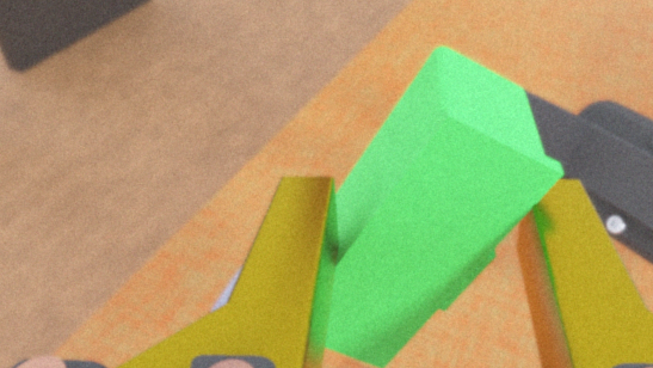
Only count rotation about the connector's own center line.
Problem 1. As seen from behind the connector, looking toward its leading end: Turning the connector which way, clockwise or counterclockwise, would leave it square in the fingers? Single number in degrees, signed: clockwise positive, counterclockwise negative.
-30

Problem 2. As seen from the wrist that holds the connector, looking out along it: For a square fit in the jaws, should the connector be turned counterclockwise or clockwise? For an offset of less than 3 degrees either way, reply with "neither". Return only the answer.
counterclockwise

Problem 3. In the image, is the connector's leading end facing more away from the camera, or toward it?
away

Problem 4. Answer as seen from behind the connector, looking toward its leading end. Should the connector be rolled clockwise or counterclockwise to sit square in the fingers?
counterclockwise
